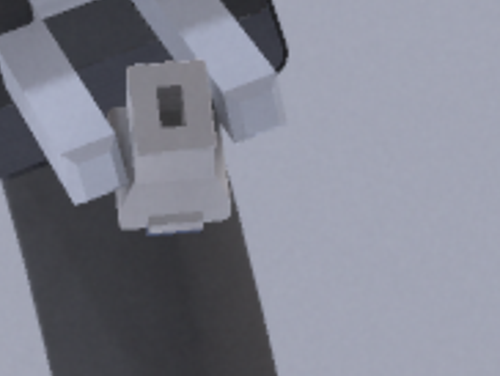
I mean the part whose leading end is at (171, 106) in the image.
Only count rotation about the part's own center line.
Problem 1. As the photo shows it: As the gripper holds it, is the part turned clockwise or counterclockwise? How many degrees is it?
Clockwise, 17°
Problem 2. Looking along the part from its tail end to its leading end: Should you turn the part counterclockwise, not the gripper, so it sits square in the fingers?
No
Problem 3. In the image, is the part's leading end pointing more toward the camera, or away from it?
Toward
